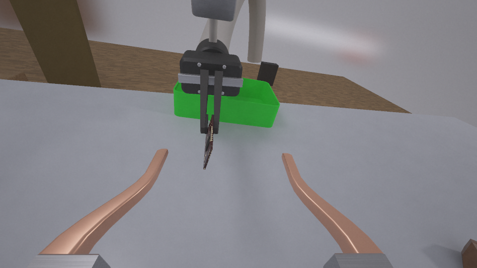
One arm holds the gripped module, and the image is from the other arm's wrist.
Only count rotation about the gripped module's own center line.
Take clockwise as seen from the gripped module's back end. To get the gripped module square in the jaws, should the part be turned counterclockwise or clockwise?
clockwise
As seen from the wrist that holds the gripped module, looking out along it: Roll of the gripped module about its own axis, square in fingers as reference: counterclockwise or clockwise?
counterclockwise
